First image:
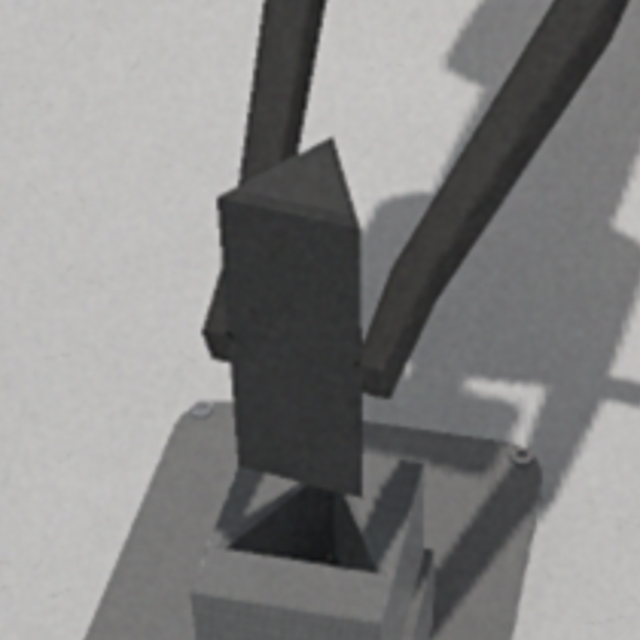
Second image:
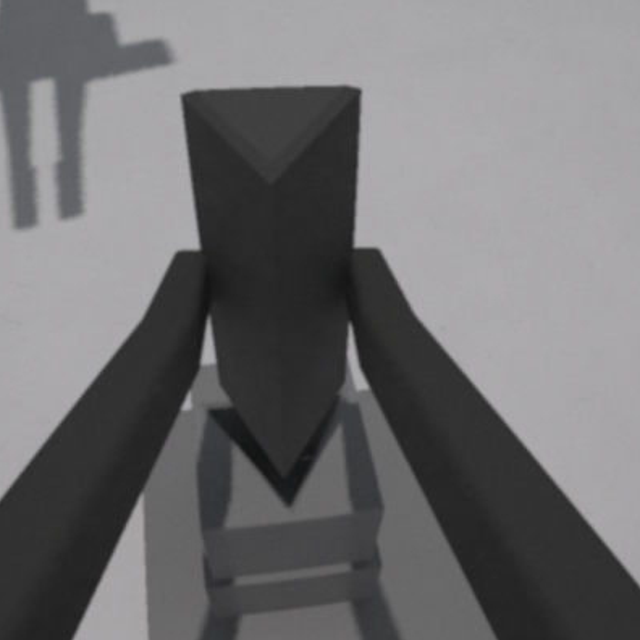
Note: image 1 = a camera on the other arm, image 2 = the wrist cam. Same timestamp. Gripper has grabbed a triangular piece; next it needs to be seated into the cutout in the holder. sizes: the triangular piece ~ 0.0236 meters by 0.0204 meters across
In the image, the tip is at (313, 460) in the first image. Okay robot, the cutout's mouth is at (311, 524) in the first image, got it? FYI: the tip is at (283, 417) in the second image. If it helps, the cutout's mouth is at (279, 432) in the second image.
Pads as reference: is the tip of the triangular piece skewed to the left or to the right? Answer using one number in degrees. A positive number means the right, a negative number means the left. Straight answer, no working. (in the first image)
-1
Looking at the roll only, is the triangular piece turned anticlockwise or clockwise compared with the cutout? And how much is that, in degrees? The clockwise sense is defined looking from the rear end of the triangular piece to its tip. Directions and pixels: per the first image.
7° clockwise
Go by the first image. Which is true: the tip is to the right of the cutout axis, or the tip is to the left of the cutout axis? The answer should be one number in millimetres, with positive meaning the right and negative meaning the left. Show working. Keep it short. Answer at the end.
Tip at (313, 460), cutout at (311, 524)
Gap along the axis ≈ 12.3 mm
Pushed straight in, it lands at (315, 506)
Its miss has a component of 4.9 px to the right
Scale that way ≈ 5.48 px/mm
Offset = 4.9 / 5.48 = 0.9 mm
=> 0.9
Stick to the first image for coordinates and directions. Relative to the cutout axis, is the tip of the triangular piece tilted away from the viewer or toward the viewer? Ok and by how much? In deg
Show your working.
If it were straight, the triangular piece would be seen about 44° from end-on
It's seen about 43° from end-on
Its rear end leans 44 - 43 = 1° toward the viewer, so its tip points away from the viewer
=> 1° away
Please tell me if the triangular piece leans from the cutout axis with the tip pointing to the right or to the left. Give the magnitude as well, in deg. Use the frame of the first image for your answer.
0°
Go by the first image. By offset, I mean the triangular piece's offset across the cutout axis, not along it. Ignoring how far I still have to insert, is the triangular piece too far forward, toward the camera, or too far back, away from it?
It's too far back.
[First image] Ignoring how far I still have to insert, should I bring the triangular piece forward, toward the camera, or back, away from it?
I should bring it forward.
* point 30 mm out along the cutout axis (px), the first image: (306, 405)
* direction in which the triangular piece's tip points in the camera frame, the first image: [0.01, 0.72, 0.70]
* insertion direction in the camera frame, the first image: [0.01, 0.73, 0.68]
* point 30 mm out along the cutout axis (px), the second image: (277, 337)
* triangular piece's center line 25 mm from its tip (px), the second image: (279, 326)
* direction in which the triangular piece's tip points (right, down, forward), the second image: [0.03, 0.77, 0.63]
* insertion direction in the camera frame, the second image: [0.02, 0.76, 0.65]
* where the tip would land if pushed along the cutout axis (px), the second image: (283, 451)
